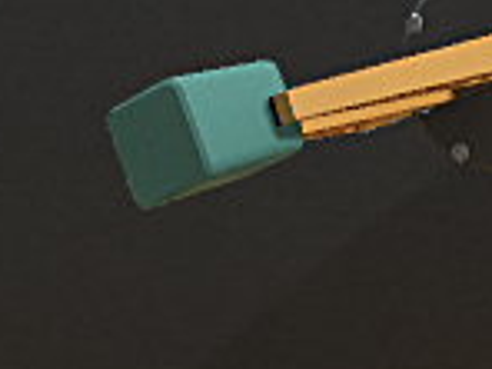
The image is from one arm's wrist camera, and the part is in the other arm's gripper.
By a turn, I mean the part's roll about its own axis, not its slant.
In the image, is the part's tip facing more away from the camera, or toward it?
toward
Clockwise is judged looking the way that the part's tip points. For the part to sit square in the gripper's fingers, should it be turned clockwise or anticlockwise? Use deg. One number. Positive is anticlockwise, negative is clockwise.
+5
